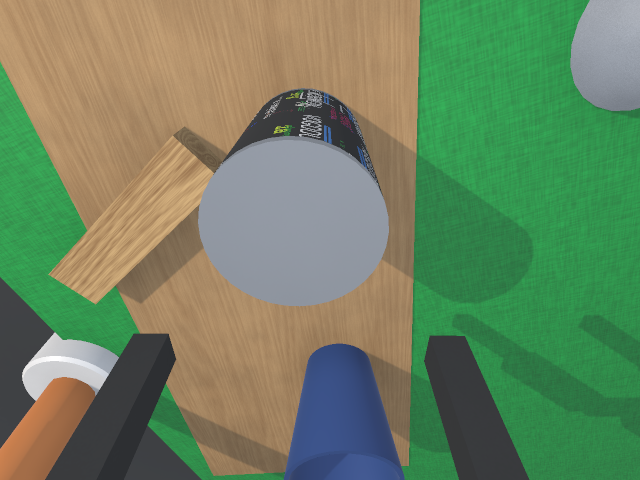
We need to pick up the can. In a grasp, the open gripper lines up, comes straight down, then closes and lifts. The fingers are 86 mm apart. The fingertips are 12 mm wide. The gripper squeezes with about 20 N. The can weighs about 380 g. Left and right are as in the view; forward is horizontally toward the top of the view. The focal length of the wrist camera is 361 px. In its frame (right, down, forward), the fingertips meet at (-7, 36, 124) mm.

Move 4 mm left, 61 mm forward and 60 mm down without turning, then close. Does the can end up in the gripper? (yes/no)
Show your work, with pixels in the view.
Open fingertips: (186, 118) and (403, 119)
Their height above the table: 85 mm
Way in: clear.
The fingers overlap it by 25 mm from their tips.
They meet a corner or a slope.
That's too steep for friction to hold.
Answer: no

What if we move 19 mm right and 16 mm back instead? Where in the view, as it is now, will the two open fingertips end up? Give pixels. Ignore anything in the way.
(234, 372) and (469, 374)

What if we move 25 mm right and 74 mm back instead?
(265, 460) and (457, 462)

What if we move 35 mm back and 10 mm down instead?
(200, 383) and (406, 385)
